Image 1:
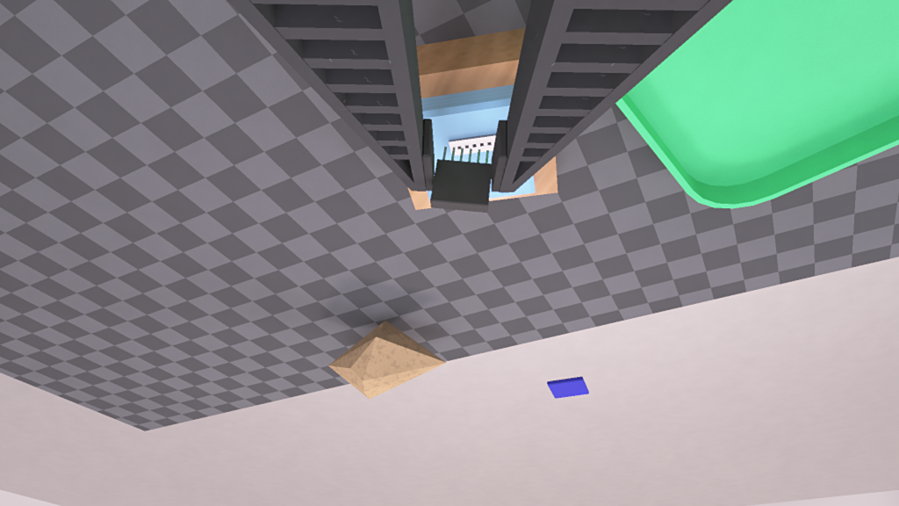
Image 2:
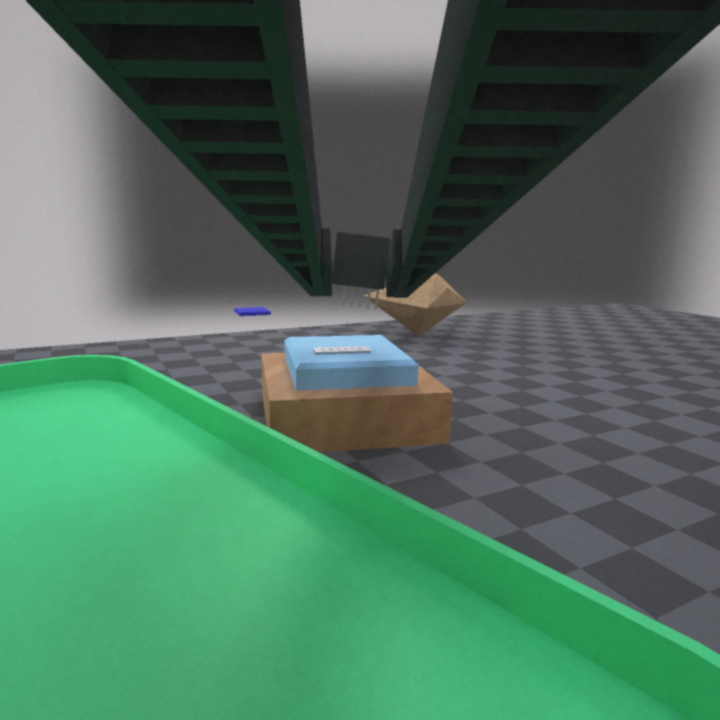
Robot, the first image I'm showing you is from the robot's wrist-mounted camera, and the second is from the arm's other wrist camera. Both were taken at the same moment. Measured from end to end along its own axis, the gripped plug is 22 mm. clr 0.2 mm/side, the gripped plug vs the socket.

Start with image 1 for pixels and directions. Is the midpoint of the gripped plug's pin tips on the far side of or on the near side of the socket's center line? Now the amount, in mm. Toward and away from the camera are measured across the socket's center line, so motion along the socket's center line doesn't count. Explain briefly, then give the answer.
Image 1: tip at [466, 149], socket at [478, 145]
Image 2: tip at [355, 307], socket at [341, 349]
Let g be the gap along the axis, d the offset away from image 1's camera, and s the offset to the right in image 1
s ≈ -3.6 mm
In image 1 it looks 1.0 mm out along the axis: 0.66 g + 0.75 d + 0.01 s = 1.0
In image 2 it looks 13.1 mm out along the axis: 0.98 g + 0.22 d - 0.01 s = 13.1
Solving: g = 16.2 mm, d = -12.9 mm
=> 12.9 mm to the near side
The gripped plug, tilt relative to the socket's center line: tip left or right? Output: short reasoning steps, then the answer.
Tip at [466, 149]
20 mm back along its center line: [459, 200]
If it were straight, that would be at [466, 197]
The difference has a component of 7.2 px left
At about 3.56 px/mm, that's 7.2 / 3.56 = 2.0 mm
Its rear end leans asin(2.0 / 20) = 6° that way, so its tip points right
=> Right
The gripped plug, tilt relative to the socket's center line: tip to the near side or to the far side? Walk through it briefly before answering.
If it were straight, the gripped plug would be seen about 41° from end-on
It's seen about 46° from end-on
Its rear end leans 46 - 41 = 5° to the far side, so its tip points to the near side
=> Near side
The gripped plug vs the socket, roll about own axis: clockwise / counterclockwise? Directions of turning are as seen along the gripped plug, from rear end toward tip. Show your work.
Across its tip, its midline runs from [444, 147] to [489, 151]
Matched to the socket, that would run from [445, 150] to [488, 147]
So it's rolled about 11° clockwise
=> Clockwise
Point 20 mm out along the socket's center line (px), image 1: [479, 187]
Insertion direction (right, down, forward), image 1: [0.01, -0.79, 0.62]
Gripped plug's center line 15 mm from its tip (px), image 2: [360, 258]
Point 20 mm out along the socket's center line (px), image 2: [342, 290]
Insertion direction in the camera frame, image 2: [-0.02, 0.97, 0.23]
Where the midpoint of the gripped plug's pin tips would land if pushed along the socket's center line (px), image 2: [354, 357]
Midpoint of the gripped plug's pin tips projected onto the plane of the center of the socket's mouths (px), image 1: [466, 114]
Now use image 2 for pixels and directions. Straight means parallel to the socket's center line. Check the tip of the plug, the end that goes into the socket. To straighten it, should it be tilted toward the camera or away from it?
Away from it
